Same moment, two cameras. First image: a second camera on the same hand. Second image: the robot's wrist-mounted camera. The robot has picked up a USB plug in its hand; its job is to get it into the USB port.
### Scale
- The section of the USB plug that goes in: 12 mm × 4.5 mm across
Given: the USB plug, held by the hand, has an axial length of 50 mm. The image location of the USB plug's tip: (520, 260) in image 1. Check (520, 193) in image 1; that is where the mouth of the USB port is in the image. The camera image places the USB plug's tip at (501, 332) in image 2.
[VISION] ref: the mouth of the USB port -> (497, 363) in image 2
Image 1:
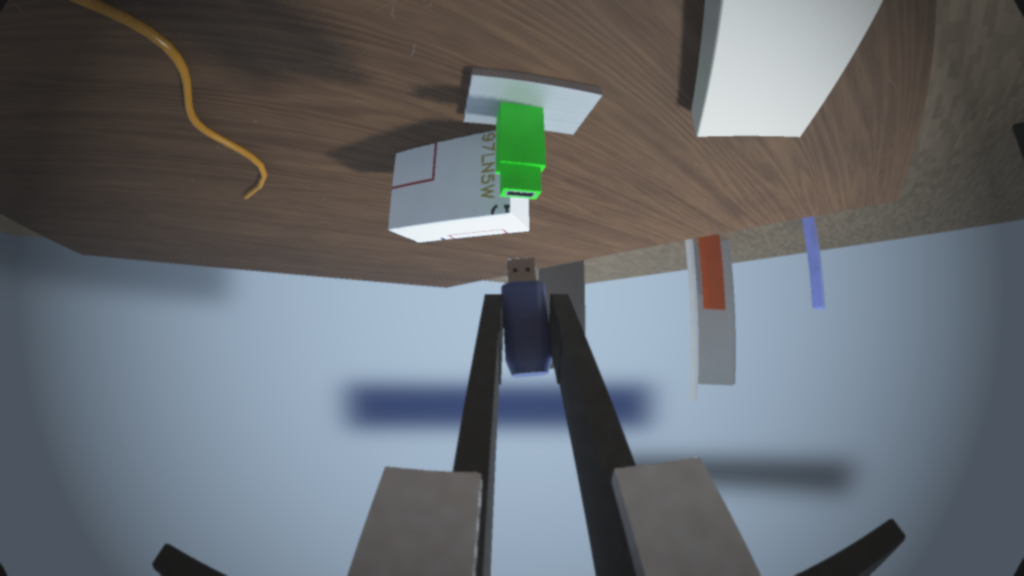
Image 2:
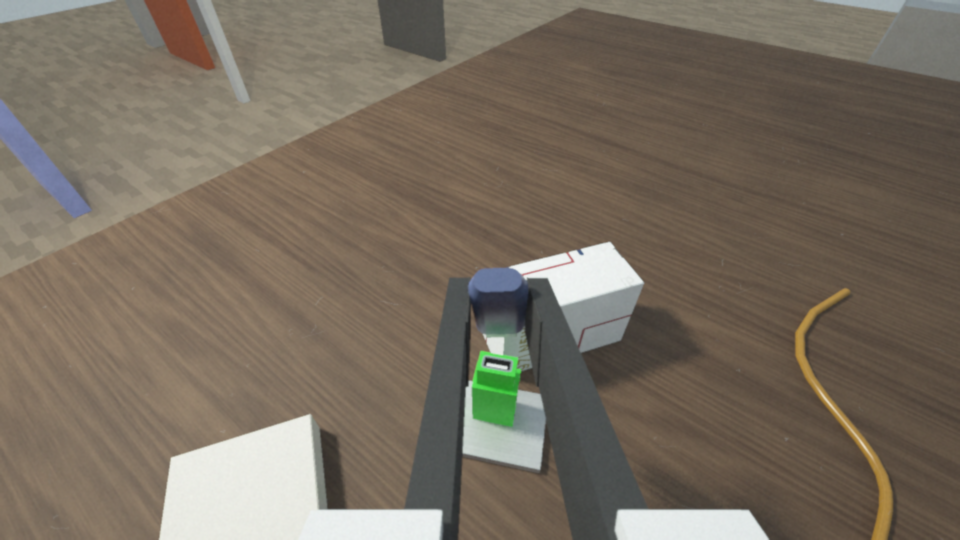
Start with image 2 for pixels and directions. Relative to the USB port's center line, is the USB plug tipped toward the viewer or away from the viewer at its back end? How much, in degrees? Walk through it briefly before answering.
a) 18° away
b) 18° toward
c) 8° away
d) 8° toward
If it were straight, the USB plug would be seen about 36° from end-on
It's seen about 18° from end-on
Its back end leans 36 - 18 = 18° toward the viewer, so its tip points away from the viewer
Answer: b
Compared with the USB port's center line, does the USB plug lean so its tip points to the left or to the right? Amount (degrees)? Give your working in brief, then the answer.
Tip at (501, 332)
30 mm back along its center line: (499, 304)
If it were straight, that would be at (504, 280)
The difference has a component of 3.5 px to the left
At about 2.95 px/mm, that's 3.5 / 2.95 = 1.2 mm
Its back end leans asin(1.2 / 30) = 2° that way, so its tip points to the right
Answer: Right, 2°
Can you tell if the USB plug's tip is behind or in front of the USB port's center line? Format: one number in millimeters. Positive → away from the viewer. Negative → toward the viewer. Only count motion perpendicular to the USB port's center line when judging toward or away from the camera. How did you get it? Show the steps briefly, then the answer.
Image 2: tip at (501, 332), USB port at (497, 363)
Image 1: tip at (520, 260), USB port at (520, 193)
Let g be the gap along the axis, d the offset away from image 2's camera, and s the offset to the right in image 2
s ≈ 0.8 mm
In image 2 it looks 12.3 mm out along the axis: 0.53 g + 0.85 d = 12.3
In image 1 it looks 28.7 mm out along the axis: 0.93 g + 0.37 d - 0.04 s = 28.7
Solving: g = 33.4 mm, d = -6.4 mm
Answer: -6.4
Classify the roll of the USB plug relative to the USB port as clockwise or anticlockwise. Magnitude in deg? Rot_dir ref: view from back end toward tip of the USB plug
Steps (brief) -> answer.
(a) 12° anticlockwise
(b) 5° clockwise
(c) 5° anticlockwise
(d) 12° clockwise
Across its tip, its midline runs from (485, 332) to (516, 331)
Matched to the USB port, that would run from (486, 329) to (516, 334)
So it's rolled about 12° anticlockwise
Answer: a
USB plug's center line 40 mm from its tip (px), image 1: (528, 350)
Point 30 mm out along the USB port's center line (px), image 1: (520, 255)
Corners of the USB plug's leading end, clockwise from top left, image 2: (485, 327), (515, 326), (516, 337), (486, 338)
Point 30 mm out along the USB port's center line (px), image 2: (499, 324)
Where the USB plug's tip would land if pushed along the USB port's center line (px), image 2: (498, 376)
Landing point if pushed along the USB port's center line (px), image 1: (519, 188)
